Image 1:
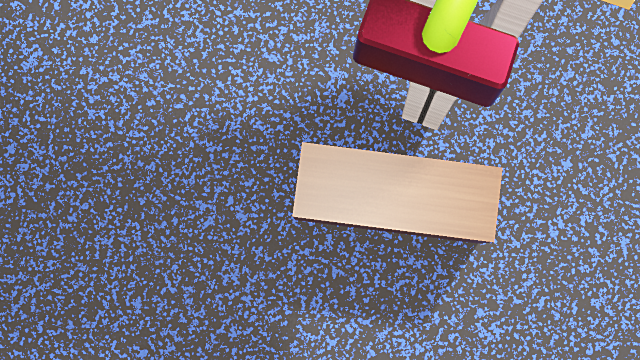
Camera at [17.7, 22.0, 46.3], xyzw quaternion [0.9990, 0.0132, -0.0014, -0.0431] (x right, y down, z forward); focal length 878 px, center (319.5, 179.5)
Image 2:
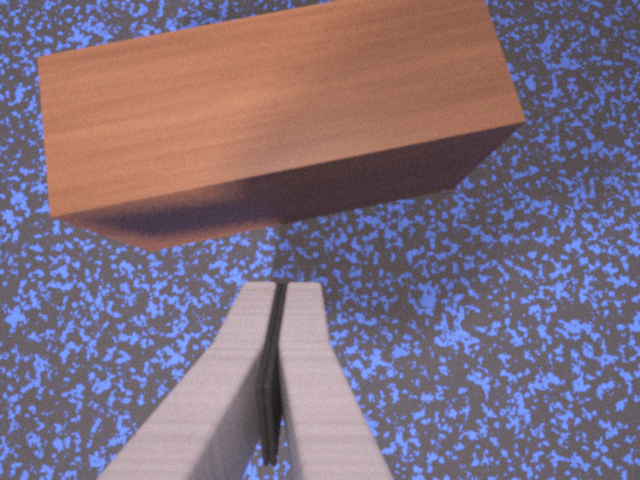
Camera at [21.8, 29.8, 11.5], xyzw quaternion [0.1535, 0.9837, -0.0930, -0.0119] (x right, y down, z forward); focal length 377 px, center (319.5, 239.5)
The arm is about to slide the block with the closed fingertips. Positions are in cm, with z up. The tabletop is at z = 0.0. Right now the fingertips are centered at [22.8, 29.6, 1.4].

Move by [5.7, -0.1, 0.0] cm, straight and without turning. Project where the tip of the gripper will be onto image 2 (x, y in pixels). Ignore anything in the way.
[66, 383]

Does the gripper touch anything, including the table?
No.

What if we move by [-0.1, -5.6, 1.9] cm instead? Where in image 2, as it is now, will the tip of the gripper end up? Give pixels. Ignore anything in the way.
[211, 89]
